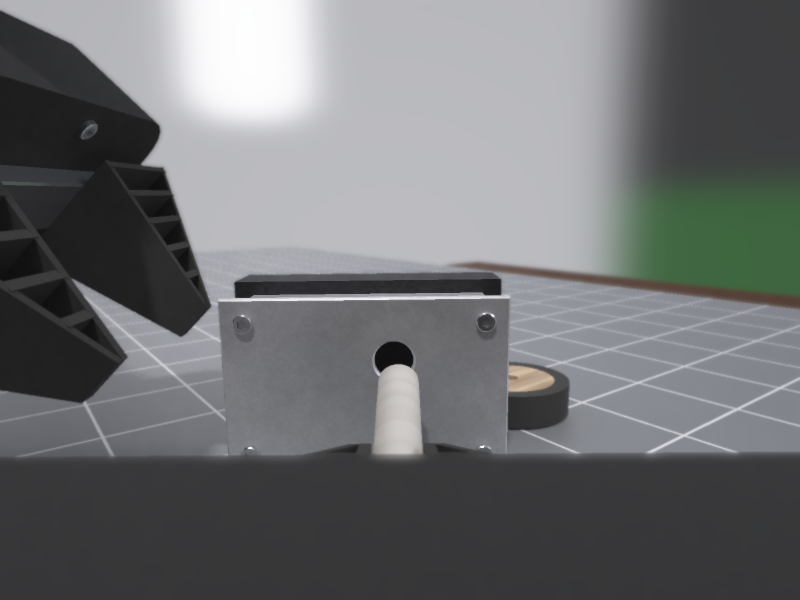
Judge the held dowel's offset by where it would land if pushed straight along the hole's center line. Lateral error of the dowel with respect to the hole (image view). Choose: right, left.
Right

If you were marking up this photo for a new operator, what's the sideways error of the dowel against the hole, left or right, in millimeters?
Right, 0.9 mm

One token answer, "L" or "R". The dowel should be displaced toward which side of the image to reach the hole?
L

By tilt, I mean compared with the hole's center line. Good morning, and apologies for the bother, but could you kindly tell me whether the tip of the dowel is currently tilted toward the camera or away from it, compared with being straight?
Toward

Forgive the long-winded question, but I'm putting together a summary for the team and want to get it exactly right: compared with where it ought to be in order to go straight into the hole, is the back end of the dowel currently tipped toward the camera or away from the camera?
Away

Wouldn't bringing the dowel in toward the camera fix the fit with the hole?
Yes
